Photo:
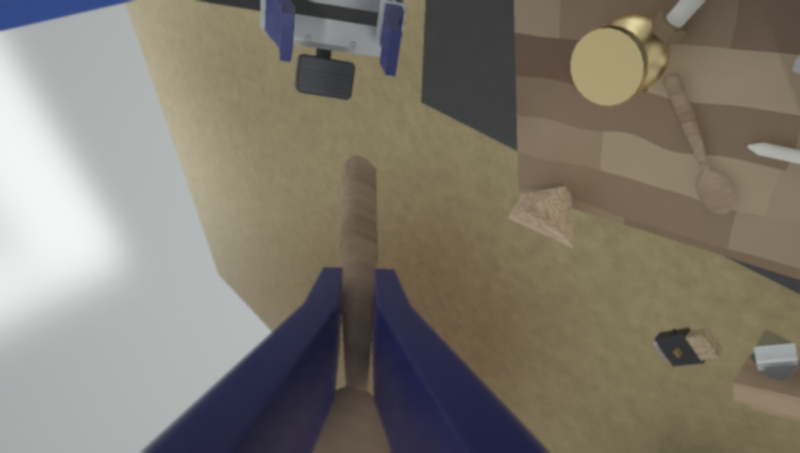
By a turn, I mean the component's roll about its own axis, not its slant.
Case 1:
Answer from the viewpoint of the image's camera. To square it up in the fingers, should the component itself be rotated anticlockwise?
Yes

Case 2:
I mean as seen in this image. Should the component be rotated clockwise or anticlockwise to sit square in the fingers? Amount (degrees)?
Anticlockwise, 30.1°

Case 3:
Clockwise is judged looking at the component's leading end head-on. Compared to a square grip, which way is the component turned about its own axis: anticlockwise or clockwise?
Anticlockwise
